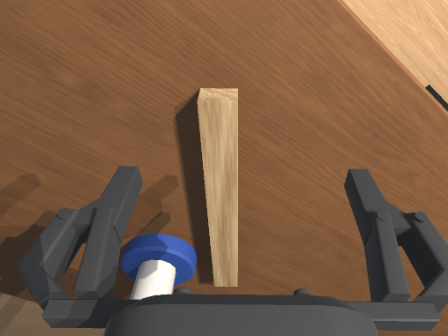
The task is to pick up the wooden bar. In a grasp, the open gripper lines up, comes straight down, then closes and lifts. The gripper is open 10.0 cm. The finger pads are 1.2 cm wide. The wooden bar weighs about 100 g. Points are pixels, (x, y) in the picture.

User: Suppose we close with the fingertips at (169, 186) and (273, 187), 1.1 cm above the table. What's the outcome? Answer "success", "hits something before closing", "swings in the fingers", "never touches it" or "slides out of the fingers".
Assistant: success
